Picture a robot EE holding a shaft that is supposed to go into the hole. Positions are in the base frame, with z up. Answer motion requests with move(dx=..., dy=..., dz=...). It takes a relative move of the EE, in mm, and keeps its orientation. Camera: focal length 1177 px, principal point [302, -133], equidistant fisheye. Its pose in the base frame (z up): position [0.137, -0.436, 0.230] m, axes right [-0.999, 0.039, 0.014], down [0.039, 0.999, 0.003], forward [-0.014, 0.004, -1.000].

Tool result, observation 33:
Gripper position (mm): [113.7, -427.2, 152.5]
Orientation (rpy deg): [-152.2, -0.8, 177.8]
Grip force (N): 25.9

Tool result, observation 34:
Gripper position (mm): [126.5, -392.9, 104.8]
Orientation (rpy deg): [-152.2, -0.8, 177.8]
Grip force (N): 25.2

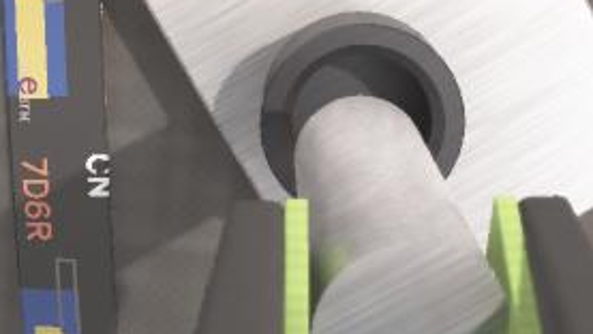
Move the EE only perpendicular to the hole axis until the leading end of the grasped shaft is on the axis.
move(dx=-2.1, dy=-0.1, dz=0.0)
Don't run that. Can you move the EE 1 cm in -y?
move(dx=0.0, dy=-10.0, dz=0.0)
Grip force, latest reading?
25.2 N
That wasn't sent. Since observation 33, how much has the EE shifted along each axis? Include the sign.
[12.8, 34.3, -47.7]
